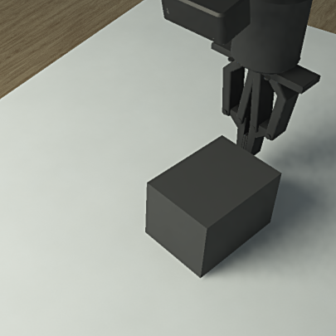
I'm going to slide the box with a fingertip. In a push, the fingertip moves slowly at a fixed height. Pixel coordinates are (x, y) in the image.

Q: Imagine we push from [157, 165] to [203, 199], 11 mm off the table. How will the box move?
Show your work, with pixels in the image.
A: In the image, it goes mostly right.
The center of mass is at [211, 203]. Projected to the push's height, it's at [209, 218].
The push's line passes above the center of mass.
Pushing right, above the center of mass, turns it clockwise.
Answer: It slides, and turns clockwise by about 15° (seen from above).
